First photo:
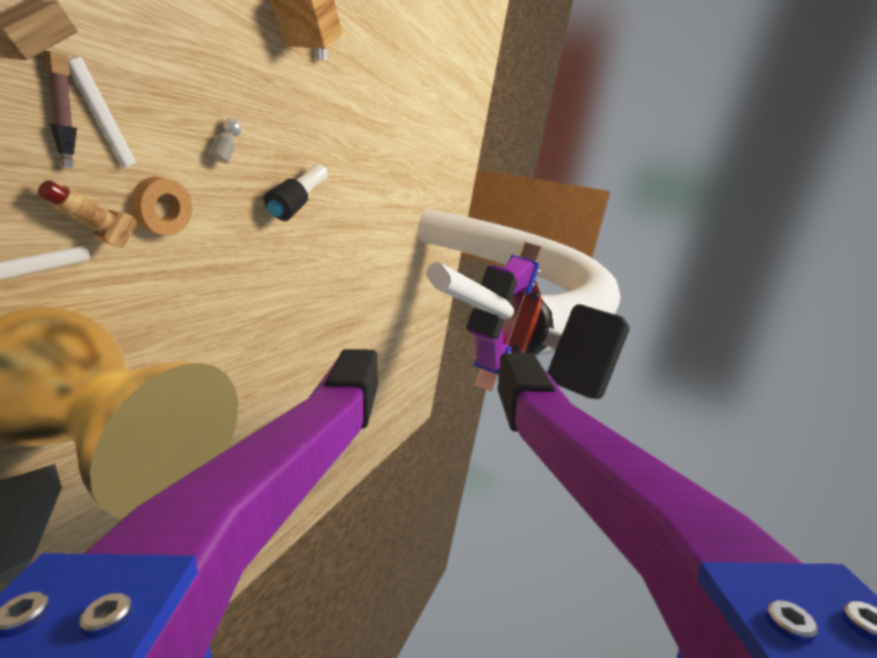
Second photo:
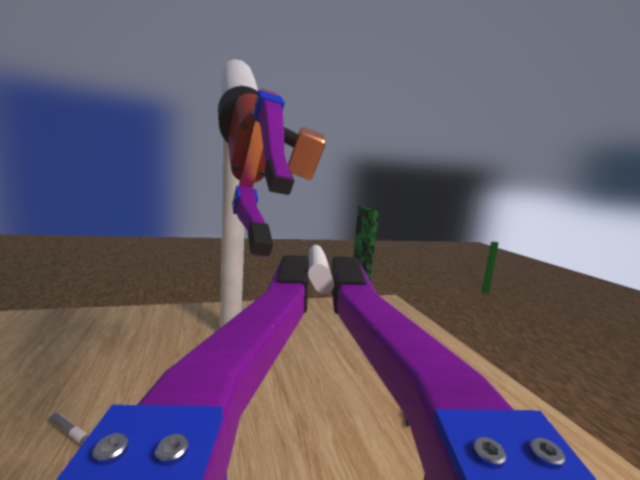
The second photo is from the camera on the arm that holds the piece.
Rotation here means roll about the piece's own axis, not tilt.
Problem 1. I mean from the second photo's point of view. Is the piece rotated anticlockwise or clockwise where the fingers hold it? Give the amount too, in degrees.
anticlockwise, 31 degrees
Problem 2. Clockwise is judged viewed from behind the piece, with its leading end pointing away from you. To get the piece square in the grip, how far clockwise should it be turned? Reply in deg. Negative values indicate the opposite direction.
+31
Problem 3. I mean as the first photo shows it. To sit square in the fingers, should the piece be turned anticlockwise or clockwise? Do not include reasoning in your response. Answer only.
anticlockwise
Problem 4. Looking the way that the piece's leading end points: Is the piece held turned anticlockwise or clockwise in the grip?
anticlockwise
